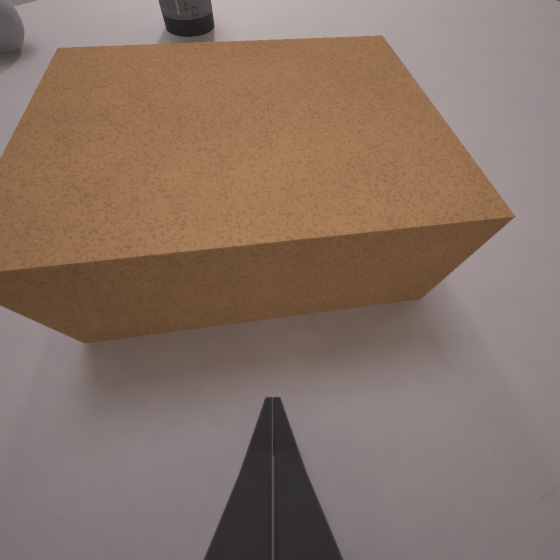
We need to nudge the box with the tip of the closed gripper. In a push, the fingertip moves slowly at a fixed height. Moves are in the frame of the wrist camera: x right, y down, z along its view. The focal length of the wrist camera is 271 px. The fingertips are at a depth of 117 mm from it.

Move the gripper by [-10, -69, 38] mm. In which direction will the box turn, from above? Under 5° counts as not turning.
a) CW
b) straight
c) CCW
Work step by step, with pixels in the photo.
The push goes from [272, 403] to [256, 252].
In the photo, it goes mostly up.
The center of mass is at [245, 177]. Projected to the push's height, it's at [247, 202].
The push's line passes through the center of mass.
Pushing up, through the center of mass, slides it with almost no turn.
Answer: b
